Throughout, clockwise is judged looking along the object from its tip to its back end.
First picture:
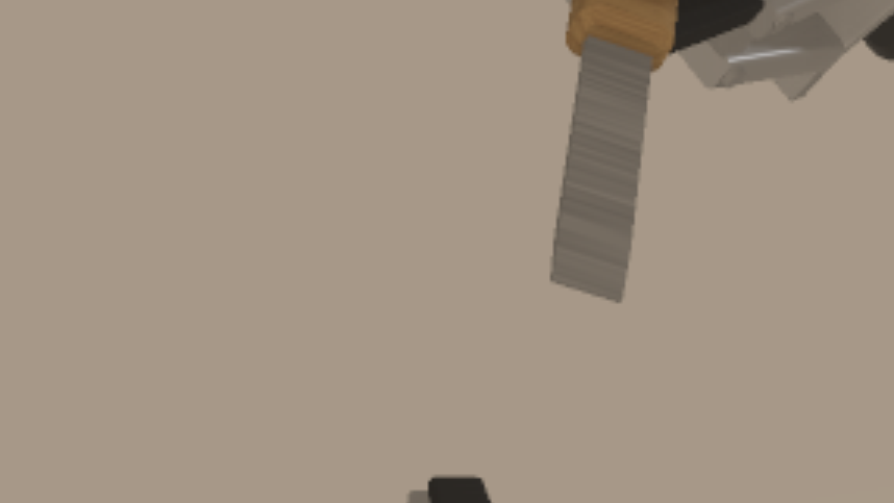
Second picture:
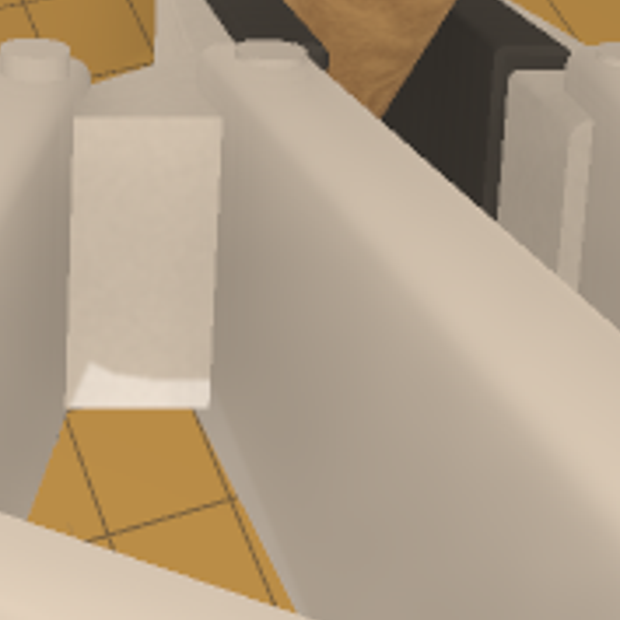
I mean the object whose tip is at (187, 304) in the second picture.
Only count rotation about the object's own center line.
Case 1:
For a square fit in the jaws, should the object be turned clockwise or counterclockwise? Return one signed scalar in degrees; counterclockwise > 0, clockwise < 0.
-5
